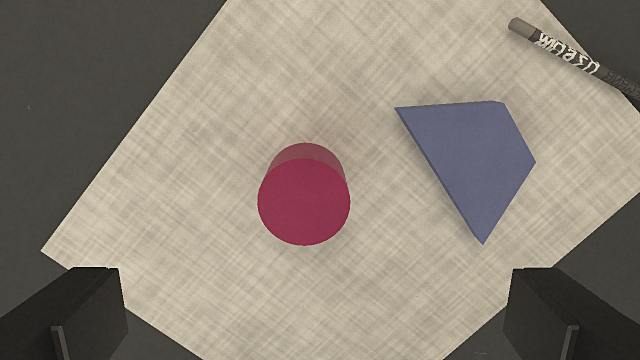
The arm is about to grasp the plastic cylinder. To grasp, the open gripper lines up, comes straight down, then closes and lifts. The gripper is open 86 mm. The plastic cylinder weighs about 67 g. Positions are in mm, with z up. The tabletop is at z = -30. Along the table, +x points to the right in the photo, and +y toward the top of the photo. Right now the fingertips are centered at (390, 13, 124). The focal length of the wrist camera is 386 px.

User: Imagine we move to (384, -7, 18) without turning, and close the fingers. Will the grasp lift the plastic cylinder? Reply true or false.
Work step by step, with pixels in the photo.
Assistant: Open fingertips: (220, 210) and (391, 210)
Their height above the table: 48 mm
Way in: clear.
Between the pads: nothing. They close 8 mm short of it.
Answer: false
